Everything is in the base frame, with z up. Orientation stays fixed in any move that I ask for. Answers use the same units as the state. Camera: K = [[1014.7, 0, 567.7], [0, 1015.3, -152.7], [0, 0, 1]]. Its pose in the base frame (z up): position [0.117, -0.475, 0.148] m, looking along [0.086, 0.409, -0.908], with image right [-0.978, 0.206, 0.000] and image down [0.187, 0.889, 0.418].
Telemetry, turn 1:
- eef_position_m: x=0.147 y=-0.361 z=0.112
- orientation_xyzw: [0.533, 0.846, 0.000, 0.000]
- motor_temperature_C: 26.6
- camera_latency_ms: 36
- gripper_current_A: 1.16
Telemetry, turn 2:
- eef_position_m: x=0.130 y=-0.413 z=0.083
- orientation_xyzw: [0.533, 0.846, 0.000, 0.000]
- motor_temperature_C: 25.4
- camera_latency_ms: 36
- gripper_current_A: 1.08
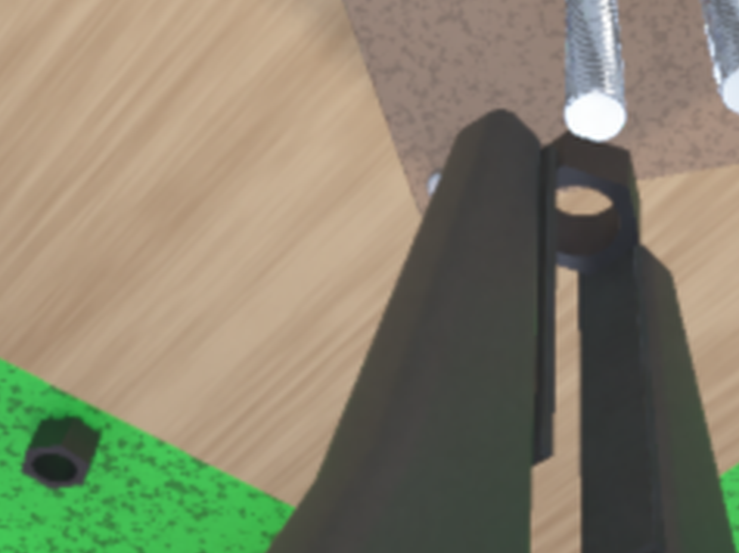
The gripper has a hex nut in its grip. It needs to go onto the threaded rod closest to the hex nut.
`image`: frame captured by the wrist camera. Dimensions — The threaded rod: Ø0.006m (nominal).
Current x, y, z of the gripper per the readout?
x=0.130 y=-0.413 z=0.083

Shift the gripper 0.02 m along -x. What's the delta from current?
x=-0.020 y=0.000 z=0.000

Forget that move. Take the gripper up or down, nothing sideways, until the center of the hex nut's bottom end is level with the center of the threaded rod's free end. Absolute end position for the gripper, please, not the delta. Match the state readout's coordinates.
x=0.130 y=-0.413 z=0.072

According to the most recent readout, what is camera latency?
36 ms
